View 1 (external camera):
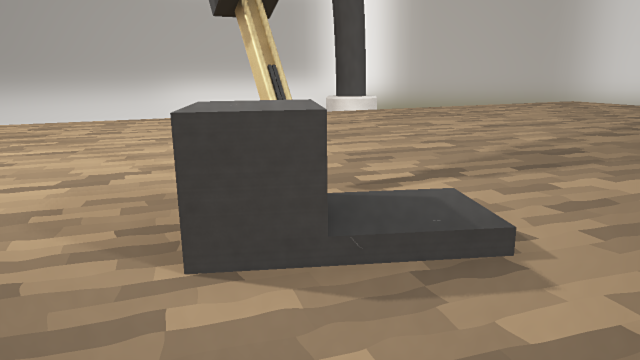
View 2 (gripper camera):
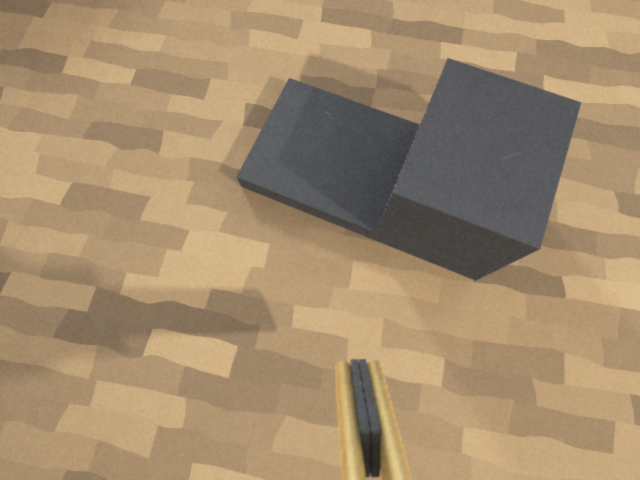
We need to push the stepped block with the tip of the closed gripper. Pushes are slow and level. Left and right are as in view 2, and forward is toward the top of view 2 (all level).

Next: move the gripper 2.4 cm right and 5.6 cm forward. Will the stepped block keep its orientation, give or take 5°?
Yes.
